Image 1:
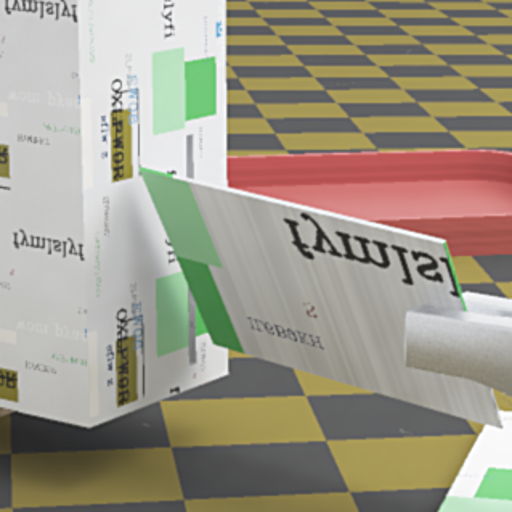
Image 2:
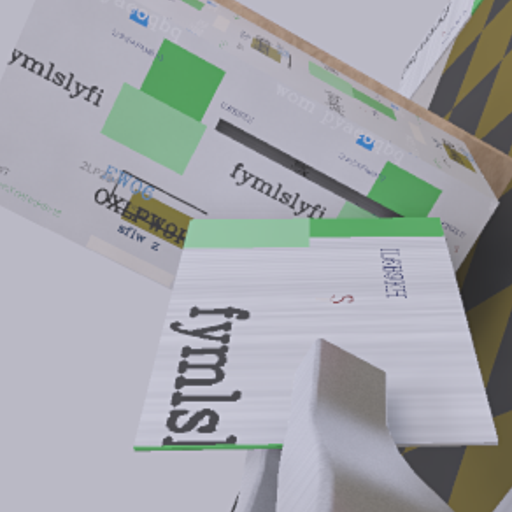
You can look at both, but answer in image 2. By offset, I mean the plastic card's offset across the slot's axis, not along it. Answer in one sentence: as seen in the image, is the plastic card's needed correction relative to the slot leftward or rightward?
Its needed correction is rightward.
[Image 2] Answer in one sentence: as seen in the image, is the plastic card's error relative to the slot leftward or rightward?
Its error is leftward.
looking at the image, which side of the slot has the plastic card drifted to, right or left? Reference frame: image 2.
left
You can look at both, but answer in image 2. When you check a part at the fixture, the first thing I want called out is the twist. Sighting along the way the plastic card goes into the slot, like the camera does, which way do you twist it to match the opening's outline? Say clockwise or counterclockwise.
clockwise
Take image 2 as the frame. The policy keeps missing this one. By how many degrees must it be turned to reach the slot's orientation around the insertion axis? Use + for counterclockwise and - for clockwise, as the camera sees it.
-29°
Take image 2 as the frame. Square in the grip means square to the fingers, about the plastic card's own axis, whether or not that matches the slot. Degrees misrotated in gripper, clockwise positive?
-30°
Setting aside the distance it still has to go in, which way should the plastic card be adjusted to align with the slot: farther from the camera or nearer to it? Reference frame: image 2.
Nearer
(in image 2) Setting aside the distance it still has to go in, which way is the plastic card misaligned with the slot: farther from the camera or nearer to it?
Farther
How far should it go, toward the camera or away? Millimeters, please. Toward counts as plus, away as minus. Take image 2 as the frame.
+6.7 mm
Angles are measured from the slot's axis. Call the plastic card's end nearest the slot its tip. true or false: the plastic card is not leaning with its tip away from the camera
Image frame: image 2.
true
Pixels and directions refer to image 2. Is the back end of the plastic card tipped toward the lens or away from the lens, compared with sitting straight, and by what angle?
Away from the lens, 6°
